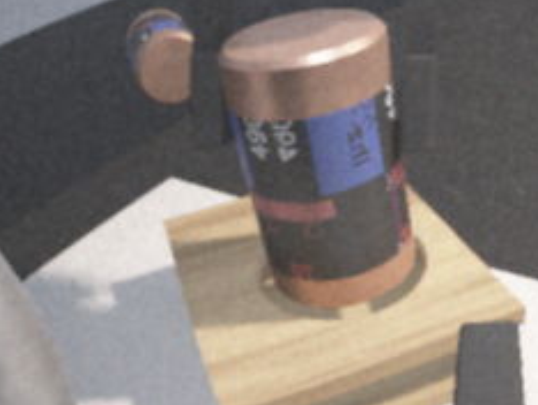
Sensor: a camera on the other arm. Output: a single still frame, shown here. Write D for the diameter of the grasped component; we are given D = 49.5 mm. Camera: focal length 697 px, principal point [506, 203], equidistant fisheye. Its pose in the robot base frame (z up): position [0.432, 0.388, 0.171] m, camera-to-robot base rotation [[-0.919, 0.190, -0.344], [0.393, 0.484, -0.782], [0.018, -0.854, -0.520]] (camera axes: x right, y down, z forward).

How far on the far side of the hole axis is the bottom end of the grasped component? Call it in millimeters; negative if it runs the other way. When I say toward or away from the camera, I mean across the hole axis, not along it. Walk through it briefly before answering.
Leading end at [344, 264], hole at [341, 263]
Gap along the axis ≈ 1.6 mm
Pushed straight in, it lands at [345, 268]
Its miss has a component of 6.0 px nearer to the camera
Scale that way ≈ 1.71 px/mm
Offset = 6.0 / 1.71 = 3.5 mm
=> -3.5
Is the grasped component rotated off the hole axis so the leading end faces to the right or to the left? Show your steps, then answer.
Leading end at [344, 264]
50 mm back along its center line: [317, 132]
If it were straight, that would be at [327, 130]
The difference has a component of 10.7 px to the left
At about 3.27 px/mm, that's 10.7 / 3.27 = 3.3 mm
Its back end leans asin(3.3 / 50) = 4° that way, so its leading end points to the right
=> Right
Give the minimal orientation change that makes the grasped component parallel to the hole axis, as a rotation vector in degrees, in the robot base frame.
[-1, -4, 0]
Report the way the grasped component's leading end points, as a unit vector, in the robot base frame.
[-0.06, 0.02, -1.00]
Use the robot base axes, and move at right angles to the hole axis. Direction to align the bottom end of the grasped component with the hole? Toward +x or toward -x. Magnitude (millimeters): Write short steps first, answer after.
Move to the right ≈ -1.1 mm, along [-0.99, 0.13, 0.00]
Move further from the camera ≈ 3.5 mm, along [-0.13, -0.99, 0.00]
x: -1.1 × -0.99 + 3.5 × -0.13 = 0.6 mm
=> 0.6 mm +x
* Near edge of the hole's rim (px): [348, 315]
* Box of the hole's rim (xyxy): [260, 218, 423, 316]
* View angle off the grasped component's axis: 55 deg
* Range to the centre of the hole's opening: 24.3 cm
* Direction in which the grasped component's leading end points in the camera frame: [0.05, 0.85, 0.53]
